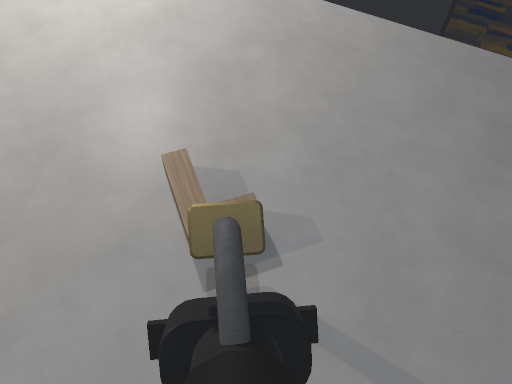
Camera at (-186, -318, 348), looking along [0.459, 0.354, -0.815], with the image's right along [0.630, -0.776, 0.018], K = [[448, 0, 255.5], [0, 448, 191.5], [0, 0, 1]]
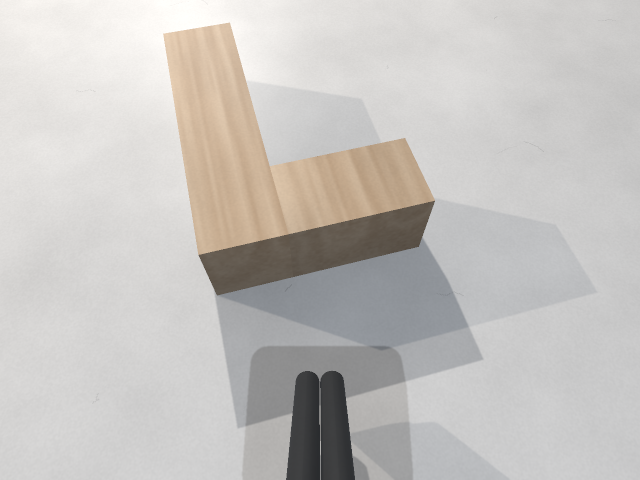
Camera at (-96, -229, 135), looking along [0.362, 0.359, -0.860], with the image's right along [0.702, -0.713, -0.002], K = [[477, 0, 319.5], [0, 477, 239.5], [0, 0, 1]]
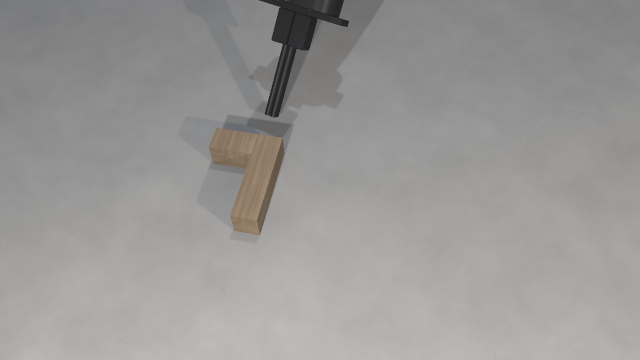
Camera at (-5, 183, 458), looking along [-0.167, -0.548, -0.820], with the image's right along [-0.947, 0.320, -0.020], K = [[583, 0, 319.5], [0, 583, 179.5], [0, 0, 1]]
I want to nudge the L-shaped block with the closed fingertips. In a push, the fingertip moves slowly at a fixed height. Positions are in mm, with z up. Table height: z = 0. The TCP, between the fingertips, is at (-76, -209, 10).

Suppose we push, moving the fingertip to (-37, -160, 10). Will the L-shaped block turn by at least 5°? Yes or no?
Yes

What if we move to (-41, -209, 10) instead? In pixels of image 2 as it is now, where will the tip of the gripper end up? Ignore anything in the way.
(405, 304)
